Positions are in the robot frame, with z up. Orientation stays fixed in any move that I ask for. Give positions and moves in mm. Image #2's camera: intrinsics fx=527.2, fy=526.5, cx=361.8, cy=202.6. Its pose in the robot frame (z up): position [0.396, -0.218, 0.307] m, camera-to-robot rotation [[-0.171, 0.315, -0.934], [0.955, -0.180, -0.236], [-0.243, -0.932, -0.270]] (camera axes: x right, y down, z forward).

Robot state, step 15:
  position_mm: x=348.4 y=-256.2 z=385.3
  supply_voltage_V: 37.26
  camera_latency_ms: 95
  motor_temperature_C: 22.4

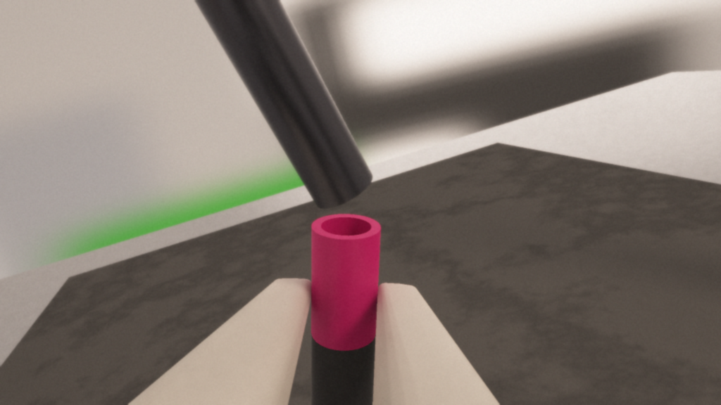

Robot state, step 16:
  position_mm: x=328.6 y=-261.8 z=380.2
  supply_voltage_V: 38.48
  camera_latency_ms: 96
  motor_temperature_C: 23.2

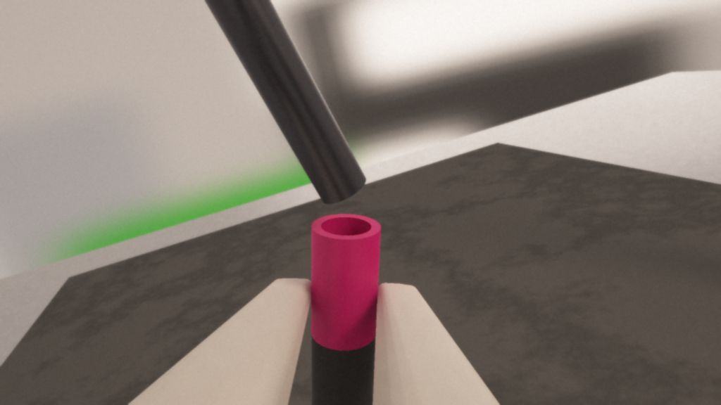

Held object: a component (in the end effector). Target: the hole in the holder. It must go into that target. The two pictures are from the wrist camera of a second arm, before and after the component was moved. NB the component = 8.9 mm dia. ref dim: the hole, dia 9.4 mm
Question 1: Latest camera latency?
96 ms
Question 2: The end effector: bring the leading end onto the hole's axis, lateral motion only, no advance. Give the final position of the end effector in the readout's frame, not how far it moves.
x=327.1 y=-261.6 z=380.1
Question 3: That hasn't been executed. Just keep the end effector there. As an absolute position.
x=328.6 y=-261.8 z=380.2
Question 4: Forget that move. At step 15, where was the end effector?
x=348.4 y=-256.2 z=385.3
